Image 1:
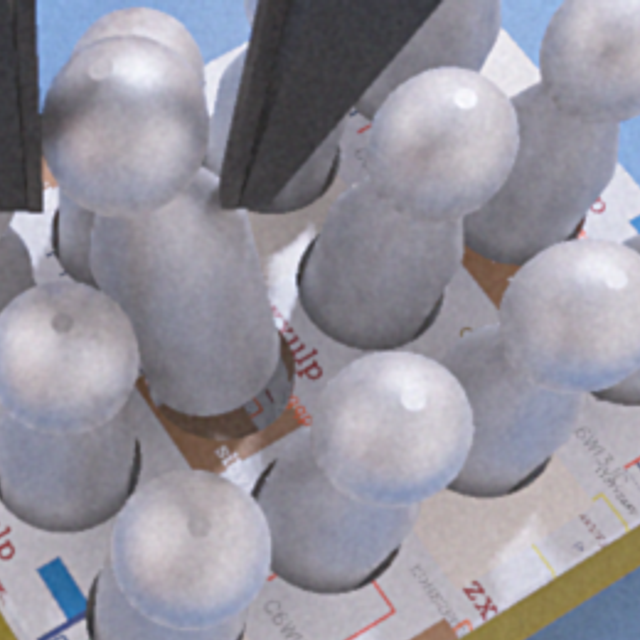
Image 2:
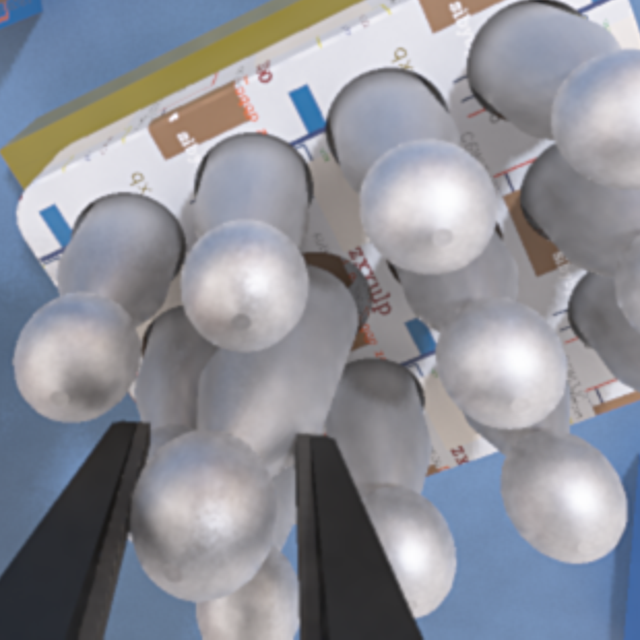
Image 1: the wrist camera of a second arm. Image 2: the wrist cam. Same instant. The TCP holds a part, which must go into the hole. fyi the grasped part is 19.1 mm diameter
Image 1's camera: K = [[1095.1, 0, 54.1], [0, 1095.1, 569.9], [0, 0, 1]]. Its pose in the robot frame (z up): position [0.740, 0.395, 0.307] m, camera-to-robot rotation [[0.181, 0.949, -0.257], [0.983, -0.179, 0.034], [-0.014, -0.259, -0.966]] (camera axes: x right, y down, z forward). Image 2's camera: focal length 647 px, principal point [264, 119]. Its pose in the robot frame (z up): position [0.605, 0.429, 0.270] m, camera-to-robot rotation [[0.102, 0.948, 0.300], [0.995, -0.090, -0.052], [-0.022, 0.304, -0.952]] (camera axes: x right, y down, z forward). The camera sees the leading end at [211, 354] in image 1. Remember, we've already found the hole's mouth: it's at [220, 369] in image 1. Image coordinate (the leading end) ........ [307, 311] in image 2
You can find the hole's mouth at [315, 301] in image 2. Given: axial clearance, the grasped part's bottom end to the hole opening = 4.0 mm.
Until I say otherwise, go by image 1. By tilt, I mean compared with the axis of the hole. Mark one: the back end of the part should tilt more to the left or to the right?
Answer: right

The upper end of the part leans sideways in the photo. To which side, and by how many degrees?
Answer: Left, 18°
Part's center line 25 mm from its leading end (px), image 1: [173, 255]
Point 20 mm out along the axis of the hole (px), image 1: [241, 300]
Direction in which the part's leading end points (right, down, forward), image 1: [0.31, 0.30, 0.90]
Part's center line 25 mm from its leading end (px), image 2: [265, 392]
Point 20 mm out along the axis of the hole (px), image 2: [322, 372]
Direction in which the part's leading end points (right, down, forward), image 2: [0.31, -0.21, 0.92]
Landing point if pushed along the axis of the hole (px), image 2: [306, 299]
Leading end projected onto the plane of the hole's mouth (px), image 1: [208, 367]

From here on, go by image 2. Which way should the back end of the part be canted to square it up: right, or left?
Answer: It should be canted right.

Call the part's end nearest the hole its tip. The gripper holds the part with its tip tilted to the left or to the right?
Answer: The tip is tilted to the right.

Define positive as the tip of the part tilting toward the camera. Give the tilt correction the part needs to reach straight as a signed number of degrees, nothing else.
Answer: 6

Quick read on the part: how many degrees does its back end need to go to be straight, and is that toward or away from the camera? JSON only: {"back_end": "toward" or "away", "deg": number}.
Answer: {"back_end": "away", "deg": 6}
